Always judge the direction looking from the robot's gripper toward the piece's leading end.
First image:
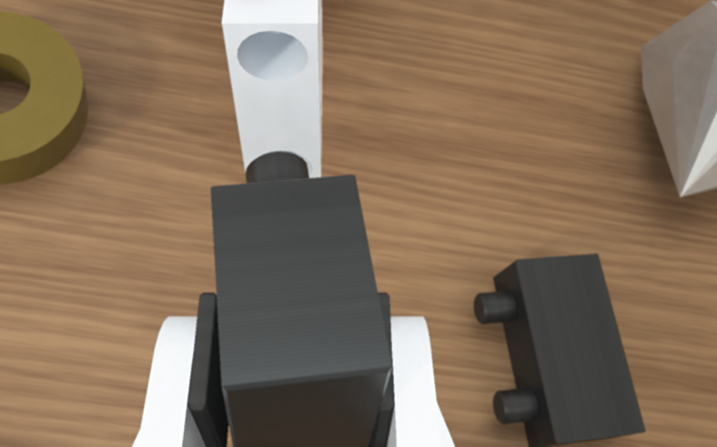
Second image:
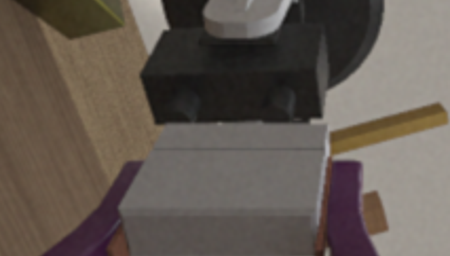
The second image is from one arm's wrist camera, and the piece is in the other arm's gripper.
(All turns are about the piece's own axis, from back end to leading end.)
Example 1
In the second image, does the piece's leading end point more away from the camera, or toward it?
Toward
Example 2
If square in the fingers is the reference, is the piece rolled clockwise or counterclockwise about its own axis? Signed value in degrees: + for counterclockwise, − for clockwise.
-3
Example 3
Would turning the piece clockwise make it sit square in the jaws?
No
